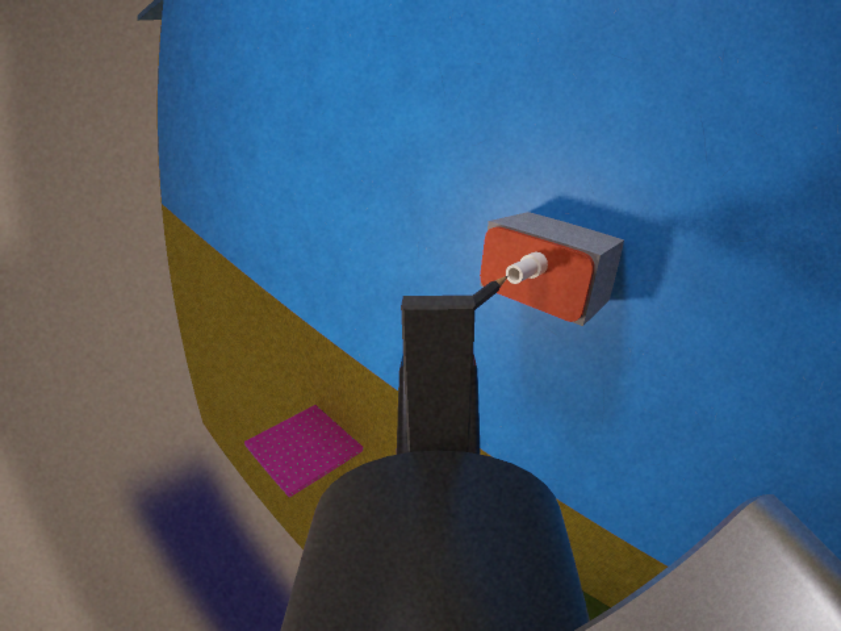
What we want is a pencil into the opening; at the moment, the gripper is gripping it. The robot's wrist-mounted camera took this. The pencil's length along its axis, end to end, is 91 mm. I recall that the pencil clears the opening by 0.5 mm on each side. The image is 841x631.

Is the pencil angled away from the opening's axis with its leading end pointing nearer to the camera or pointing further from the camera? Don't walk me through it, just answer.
nearer
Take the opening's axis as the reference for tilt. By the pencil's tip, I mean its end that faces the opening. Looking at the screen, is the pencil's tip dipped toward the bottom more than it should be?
No
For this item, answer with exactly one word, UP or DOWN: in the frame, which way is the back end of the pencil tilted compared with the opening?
DOWN
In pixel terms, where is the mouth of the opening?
[514, 274]
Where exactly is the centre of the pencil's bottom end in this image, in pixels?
[507, 276]
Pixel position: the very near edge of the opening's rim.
[519, 271]
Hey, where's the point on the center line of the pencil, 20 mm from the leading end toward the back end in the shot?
[490, 289]
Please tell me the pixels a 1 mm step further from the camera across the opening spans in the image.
1.3
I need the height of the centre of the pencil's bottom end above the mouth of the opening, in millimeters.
7
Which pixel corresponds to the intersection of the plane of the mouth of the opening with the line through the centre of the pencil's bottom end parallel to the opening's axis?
[513, 273]
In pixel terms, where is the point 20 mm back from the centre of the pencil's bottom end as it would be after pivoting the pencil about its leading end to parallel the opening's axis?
[490, 284]
